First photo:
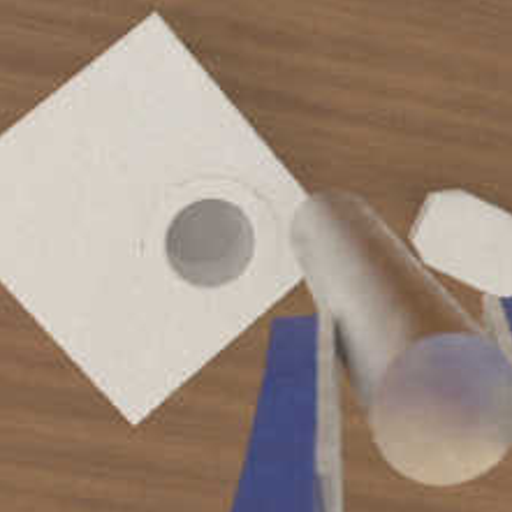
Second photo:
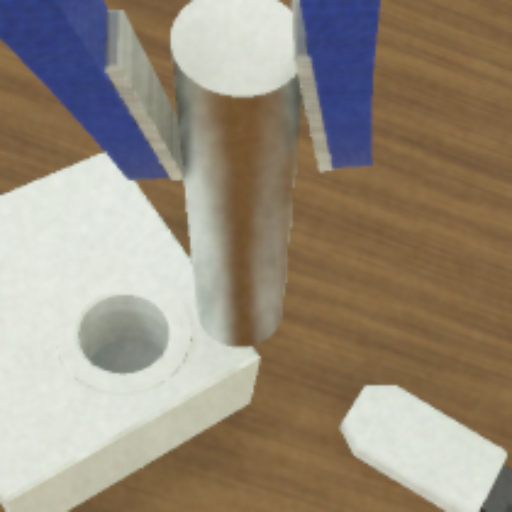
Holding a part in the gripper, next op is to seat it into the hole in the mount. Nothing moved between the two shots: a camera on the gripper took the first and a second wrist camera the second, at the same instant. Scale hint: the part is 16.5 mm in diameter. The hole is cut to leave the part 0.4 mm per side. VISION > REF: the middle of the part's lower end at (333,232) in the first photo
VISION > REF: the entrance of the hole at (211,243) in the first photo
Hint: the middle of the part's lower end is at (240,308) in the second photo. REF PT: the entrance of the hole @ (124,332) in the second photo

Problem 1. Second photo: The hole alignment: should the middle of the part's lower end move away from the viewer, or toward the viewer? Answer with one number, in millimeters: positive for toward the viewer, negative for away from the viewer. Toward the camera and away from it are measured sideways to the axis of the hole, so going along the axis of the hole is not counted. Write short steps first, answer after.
The second photo: tip at (240,308), hole at (124,332)
The first photo: tip at (333,232), hole at (211,243)
Let g be the gap along the axis, d the offset away from the second photo's camera, and s the offset to the right in the second photo
s ≈ 21.8 mm
In the second photo it looks 3.3 mm out along the axis: 0.43 g + 0.9 d - 0.11 s = 3.3
In the first photo it looks 8.8 mm out along the axis: 0.22 g - 0.91 d + 0.35 s = 8.8
Solving: g = 10.6 mm, d = 1.3 mm
=> +1.3

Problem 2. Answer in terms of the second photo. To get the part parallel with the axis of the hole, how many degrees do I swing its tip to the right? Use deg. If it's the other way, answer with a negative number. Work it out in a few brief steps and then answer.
Tip at (240,308)
50 mm back along its center line: (239,171)
If it were straight, that would be at (265,161)
The difference has a component of 25.5 px to the left
At about 6.74 px/mm, that's 25.5 / 6.74 = 3.8 mm
Its back end leans asin(3.8 / 50) = 4° that way, so its tip points to the right
=> -4

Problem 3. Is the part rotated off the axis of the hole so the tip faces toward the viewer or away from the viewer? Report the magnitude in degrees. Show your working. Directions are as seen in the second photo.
If it were straight, the part would be seen about 27° from end-on
It's seen about 24° from end-on
Its back end leans 27 - 24 = 3° toward the viewer, so its tip points away from the viewer
=> 3° away
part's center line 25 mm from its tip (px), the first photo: (356,269)
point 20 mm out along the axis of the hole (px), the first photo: (222,266)
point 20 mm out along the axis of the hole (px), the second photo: (121,284)
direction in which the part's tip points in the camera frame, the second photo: [-0.18, 0.43, 0.89]
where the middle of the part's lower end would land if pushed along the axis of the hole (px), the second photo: (236,331)
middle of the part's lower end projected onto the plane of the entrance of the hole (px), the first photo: (321,223)
